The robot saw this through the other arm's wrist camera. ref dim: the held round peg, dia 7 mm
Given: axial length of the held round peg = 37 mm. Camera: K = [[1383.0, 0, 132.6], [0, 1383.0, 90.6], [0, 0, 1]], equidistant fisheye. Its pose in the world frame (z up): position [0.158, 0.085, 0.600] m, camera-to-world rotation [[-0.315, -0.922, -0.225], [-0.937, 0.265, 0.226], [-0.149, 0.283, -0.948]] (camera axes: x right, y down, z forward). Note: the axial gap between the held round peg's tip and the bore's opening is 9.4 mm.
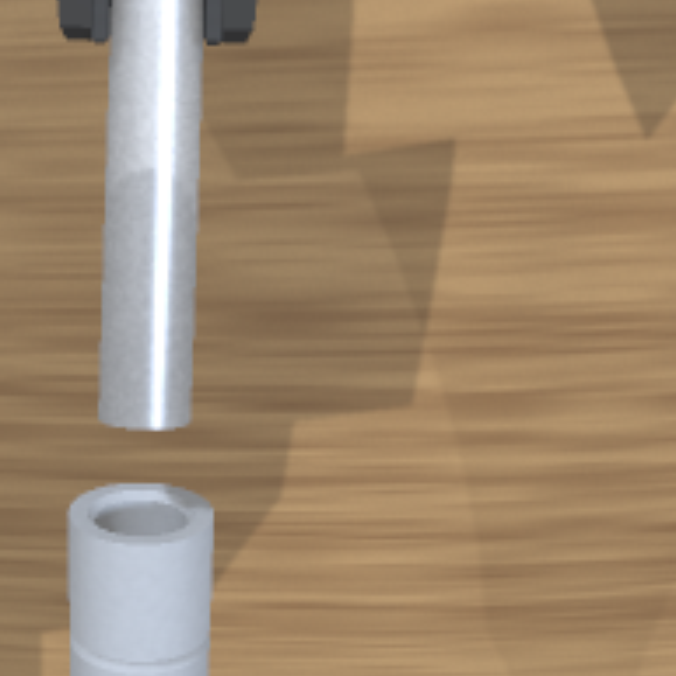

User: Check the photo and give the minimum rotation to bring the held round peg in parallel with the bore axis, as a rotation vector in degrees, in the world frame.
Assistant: [-3, -10, 0]
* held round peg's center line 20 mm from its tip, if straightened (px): (147, 161)
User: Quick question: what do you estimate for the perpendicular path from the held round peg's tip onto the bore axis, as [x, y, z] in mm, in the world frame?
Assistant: [-0.3, 0.7, -3.3]
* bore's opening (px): (141, 512)
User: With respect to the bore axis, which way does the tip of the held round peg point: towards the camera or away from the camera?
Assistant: towards
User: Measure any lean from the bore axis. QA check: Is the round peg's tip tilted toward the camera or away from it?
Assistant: The tip is tilted 10° toward the camera.
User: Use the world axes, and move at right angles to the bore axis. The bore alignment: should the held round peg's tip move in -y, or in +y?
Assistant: +y
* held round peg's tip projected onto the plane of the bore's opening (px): (142, 530)
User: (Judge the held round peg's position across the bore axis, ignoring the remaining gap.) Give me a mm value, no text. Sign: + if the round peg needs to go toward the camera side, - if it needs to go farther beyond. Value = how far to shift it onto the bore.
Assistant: -3.4
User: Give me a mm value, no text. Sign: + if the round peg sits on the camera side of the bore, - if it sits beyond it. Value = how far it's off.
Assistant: 3.4
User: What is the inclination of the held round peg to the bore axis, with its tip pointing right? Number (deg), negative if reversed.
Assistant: -1
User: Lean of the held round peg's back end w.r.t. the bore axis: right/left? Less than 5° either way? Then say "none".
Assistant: none
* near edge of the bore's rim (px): (140, 532)
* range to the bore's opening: 11.2 cm
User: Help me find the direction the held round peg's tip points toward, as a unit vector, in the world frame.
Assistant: [-0.90, 0.29, 0.32]
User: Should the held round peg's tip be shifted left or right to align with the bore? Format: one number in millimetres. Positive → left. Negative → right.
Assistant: 0.2
